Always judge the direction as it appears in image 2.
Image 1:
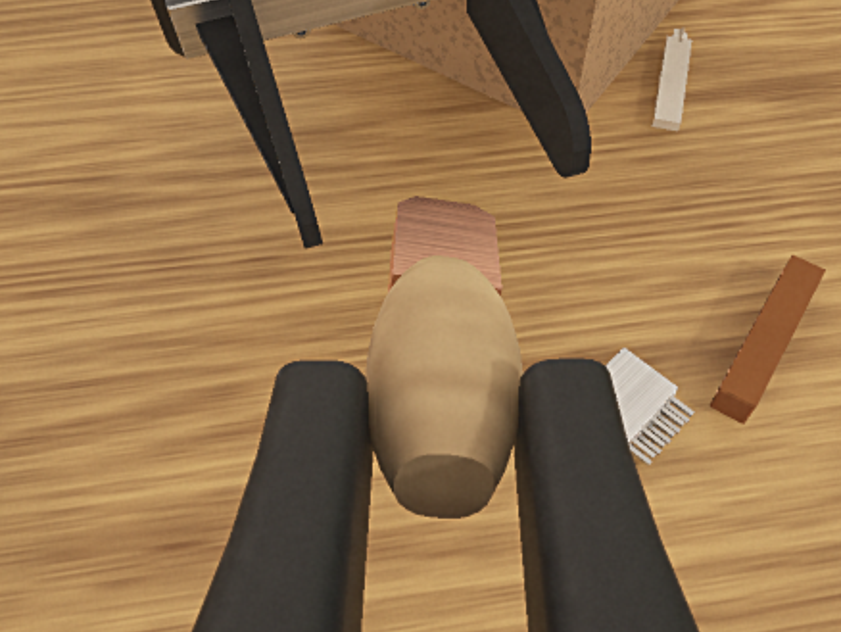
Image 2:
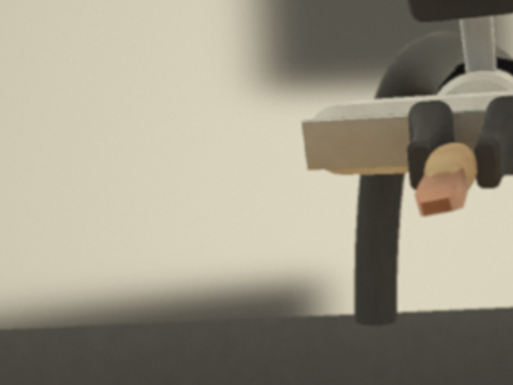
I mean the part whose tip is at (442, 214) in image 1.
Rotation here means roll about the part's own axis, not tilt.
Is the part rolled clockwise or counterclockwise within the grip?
counterclockwise
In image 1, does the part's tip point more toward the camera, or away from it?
away
